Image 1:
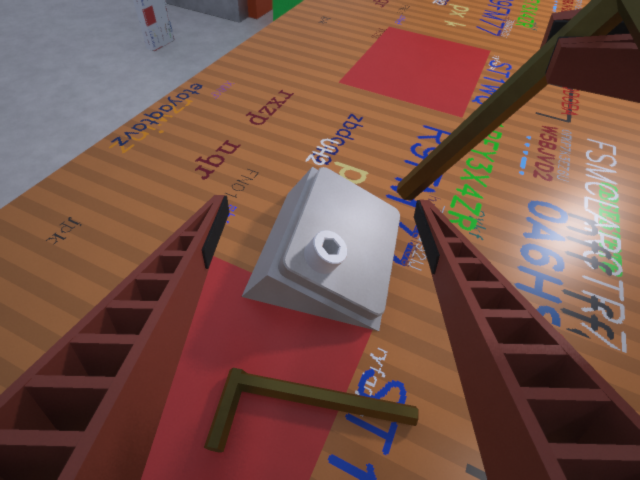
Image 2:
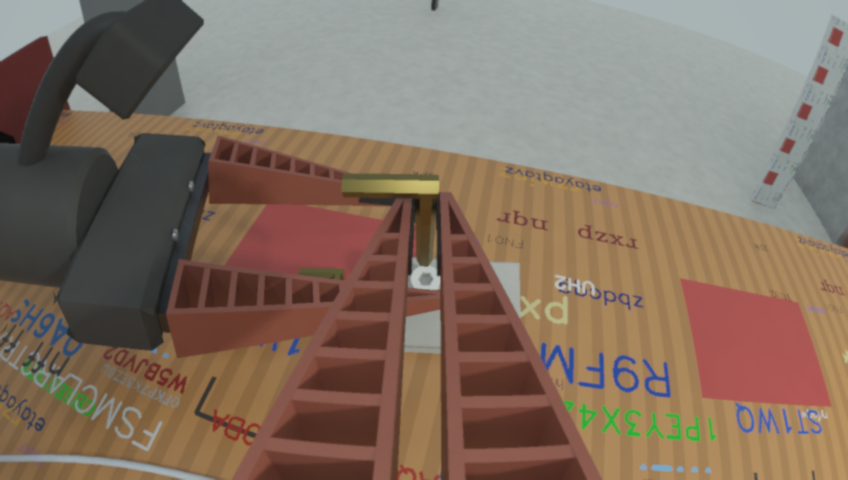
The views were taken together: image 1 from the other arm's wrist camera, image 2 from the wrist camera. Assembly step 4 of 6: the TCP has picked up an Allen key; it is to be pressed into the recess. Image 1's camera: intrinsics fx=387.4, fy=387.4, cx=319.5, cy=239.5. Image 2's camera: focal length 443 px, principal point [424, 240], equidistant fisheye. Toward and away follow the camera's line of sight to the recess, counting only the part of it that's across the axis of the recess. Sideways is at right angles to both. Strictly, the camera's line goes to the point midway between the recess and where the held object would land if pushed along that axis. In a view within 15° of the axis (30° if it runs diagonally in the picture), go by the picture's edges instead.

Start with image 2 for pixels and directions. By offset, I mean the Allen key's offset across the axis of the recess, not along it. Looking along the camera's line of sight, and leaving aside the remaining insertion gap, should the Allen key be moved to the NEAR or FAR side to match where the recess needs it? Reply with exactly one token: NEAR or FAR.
FAR

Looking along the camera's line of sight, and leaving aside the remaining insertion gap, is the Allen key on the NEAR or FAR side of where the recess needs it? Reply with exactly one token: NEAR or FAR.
NEAR

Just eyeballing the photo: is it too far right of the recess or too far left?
It's too far left.

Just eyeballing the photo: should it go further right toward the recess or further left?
It should go further right.

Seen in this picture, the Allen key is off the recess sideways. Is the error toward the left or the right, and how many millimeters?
Toward the left, 1.7 mm

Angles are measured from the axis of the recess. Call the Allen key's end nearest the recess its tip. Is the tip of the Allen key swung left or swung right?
It's swung right.
